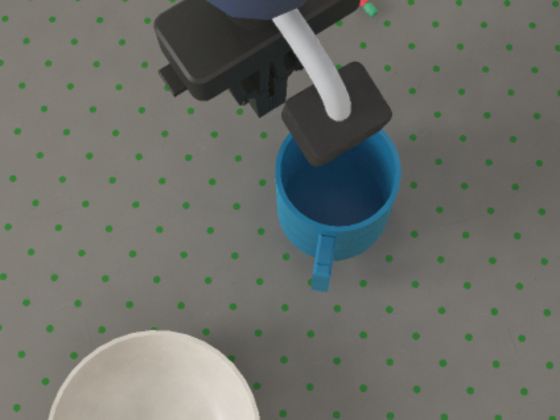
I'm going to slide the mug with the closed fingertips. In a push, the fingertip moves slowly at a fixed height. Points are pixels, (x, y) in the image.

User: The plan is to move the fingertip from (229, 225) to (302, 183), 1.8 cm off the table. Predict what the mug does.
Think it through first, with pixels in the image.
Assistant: In the image, it goes mostly right.
The center of mass is at (333, 200). Projected to the push's height, it's at (332, 207).
The push's line passes above the center of mass.
Pushing right, above the center of mass, turns it clockwise.
Answer: It slides, and turns clockwise by about 45° (seen from above).
